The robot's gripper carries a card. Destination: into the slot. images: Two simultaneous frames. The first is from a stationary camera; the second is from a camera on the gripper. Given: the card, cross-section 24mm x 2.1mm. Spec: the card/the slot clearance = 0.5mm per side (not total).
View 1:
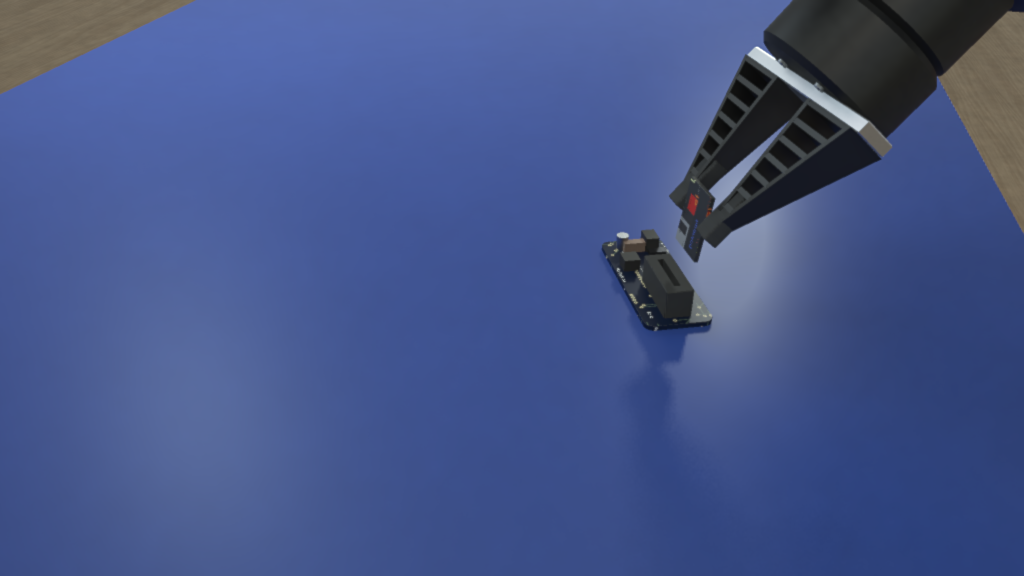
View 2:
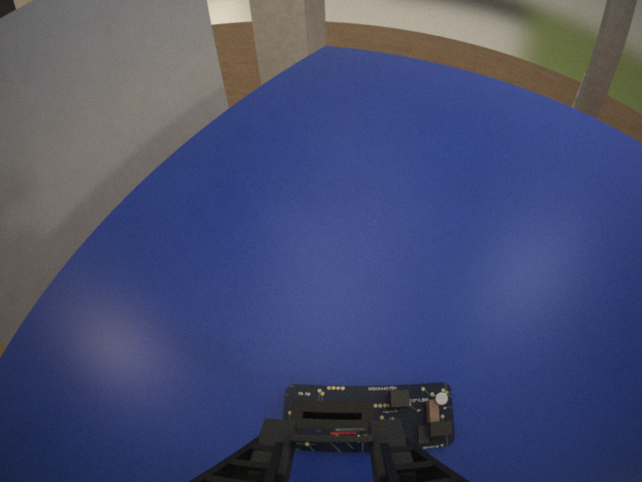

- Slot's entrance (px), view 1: [668, 272]
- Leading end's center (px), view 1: [686, 250]
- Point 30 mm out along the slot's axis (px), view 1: [675, 214]
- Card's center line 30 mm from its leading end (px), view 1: [702, 190]
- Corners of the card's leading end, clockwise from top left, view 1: [675, 238], [679, 238], [697, 262], [693, 262]
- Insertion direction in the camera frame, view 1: [-0.01, 0.85, 0.52]
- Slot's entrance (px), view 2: [332, 416]
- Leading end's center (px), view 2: [332, 431]
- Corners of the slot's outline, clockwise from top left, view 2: [302, 411], [361, 412], [361, 419], [302, 418]
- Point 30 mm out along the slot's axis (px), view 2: [330, 406]
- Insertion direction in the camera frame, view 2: [0.03, 0.63, 0.78]
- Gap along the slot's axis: 10.9 mm
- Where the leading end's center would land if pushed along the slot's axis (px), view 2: [332, 432]
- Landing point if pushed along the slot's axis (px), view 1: [683, 270]
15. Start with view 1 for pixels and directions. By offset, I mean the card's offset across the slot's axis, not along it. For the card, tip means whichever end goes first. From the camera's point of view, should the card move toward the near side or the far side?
Toward the near side.
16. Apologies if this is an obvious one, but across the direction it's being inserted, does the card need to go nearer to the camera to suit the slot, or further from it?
nearer
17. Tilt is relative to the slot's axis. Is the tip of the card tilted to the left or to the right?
The tip is tilted to the left.
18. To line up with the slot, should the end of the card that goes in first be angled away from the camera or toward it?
away
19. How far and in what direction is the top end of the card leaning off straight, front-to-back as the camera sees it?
4° away from the camera
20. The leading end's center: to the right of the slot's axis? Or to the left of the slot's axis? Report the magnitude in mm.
Right, 6.7 mm
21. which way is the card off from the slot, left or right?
right
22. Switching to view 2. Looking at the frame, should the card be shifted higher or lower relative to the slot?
Higher
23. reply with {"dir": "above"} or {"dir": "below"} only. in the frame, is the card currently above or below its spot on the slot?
{"dir": "below"}
